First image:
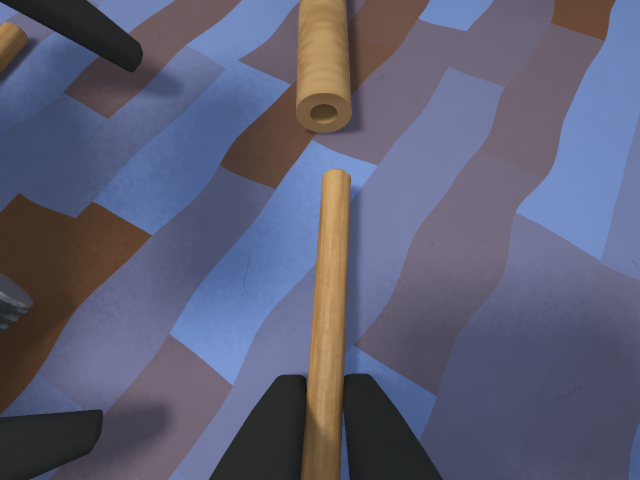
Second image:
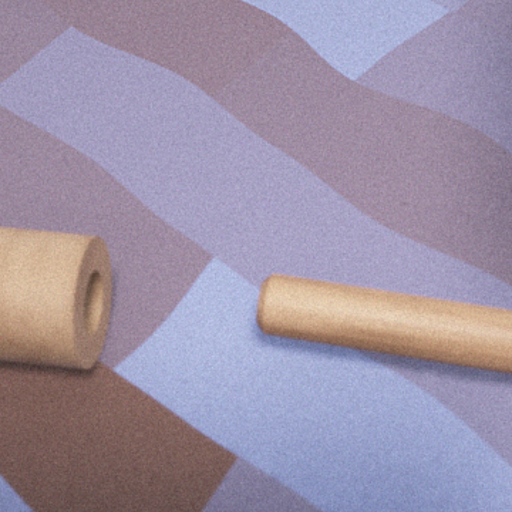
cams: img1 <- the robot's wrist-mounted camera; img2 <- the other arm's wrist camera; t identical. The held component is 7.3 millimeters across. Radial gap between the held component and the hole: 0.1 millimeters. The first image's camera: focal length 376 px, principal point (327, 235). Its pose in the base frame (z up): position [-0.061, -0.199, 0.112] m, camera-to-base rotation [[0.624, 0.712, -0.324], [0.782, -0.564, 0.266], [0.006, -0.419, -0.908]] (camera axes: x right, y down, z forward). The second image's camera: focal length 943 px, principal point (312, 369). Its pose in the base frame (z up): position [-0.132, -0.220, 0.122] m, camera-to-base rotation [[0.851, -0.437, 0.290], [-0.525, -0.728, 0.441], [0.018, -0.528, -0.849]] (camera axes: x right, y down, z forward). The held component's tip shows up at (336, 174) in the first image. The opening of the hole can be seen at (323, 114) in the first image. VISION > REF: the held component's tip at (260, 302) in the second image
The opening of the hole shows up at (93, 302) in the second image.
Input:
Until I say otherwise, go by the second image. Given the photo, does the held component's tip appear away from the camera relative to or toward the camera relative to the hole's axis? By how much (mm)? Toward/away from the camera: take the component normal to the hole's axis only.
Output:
3 mm away
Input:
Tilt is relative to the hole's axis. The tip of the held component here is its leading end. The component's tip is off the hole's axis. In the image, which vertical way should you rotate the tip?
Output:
Down
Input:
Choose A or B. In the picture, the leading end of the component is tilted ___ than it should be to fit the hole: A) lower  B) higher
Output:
B
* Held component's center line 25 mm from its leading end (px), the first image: (331, 266)
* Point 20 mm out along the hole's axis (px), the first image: (324, 175)
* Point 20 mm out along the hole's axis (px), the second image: (265, 320)
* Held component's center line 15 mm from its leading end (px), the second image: (387, 322)
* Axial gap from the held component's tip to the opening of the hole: 19 mm
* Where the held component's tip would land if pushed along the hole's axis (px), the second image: (101, 286)
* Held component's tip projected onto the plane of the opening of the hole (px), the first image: (335, 116)
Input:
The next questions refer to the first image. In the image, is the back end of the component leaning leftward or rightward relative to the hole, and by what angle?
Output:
Leftward, 4°
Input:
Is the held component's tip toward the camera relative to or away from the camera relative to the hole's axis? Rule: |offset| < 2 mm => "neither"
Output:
neither
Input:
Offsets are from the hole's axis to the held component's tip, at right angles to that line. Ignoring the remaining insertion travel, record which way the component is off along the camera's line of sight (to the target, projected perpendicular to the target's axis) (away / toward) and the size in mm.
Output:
Away, 1 mm
